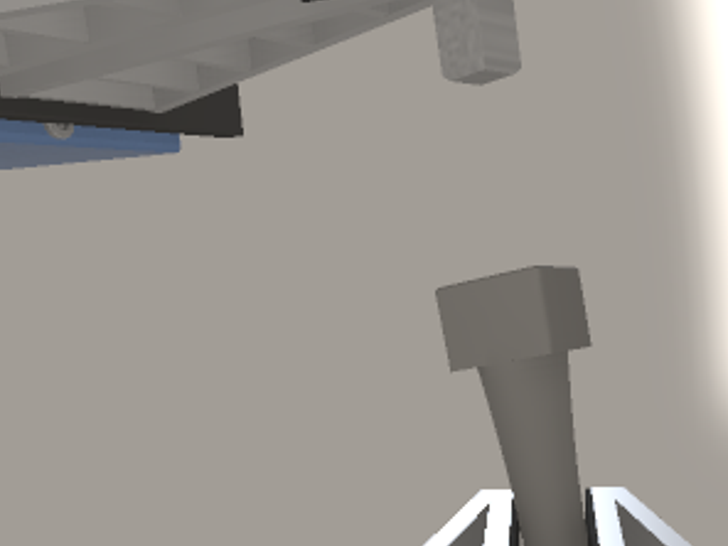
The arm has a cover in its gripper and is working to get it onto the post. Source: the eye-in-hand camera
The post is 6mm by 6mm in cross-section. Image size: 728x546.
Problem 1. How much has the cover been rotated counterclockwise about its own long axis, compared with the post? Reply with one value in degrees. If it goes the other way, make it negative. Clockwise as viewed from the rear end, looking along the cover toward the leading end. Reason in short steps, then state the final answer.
Across its leading end, its midline runs from [458, 288] to [559, 265]
Matched to the post, that would run from [466, 288] to [552, 265]
So it's rolled about 14° clockwise
Final answer: -14

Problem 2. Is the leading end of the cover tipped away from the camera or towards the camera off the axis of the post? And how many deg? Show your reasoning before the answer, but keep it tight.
Leading end at [508, 277]
20 mm back along its center line: [540, 454]
If it were straight, that would be at [531, 454]
The difference has a component of 1.5 px towards the camera
At about 1.36 px/mm, that's 1.5 / 1.36 = 1.1 mm
Its rear end leans asin(1.1 / 20) = 3° that way, so its leading end points away from the camera
Final answer: away, 3 degrees

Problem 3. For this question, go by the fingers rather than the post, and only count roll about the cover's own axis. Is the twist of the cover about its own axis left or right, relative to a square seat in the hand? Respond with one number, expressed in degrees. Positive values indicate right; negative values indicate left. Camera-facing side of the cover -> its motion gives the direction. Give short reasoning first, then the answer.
Across its leading end, its midline runs from [458, 288] to [559, 265]
Square in the fingers, that would run from [452, 287] to [564, 267]
So it's rolled about 23° left
Final answer: -23

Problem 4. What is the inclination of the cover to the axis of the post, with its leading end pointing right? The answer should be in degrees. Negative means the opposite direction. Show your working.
Leading end at [508, 277]
20 mm back along its center line: [540, 454]
If it were straight, that would be at [531, 454]
The difference has a component of 8.1 px right
At about 8.71 px/mm, that's 8.1 / 8.71 = 0.9 mm
Its rear end leans asin(0.9 / 20) = 3° that way, so its leading end points left
Final answer: -3

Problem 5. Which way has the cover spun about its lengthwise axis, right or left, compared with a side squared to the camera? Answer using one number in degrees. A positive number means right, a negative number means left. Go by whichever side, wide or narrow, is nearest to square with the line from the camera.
-25
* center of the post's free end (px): [482, 77]
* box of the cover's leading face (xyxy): [431, 264, 580, 289]
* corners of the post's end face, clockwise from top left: [450, 81], [485, 69], [515, 74], [480, 85]
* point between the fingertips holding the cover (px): [552, 510]
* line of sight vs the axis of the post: 77 degrees
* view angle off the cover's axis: 85 degrees
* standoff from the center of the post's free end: 20.8 mm
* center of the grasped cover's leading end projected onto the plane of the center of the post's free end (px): [481, 77]
